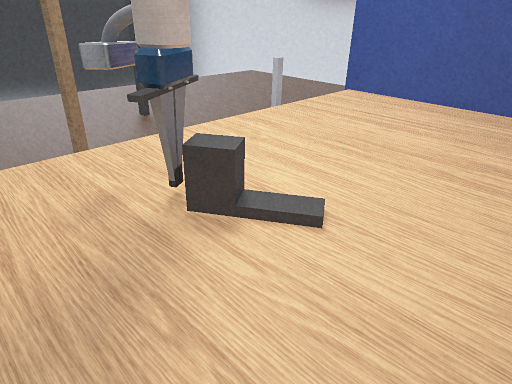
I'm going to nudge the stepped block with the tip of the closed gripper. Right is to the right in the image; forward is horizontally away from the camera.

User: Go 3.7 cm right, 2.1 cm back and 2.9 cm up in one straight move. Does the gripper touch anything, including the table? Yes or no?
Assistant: Yes
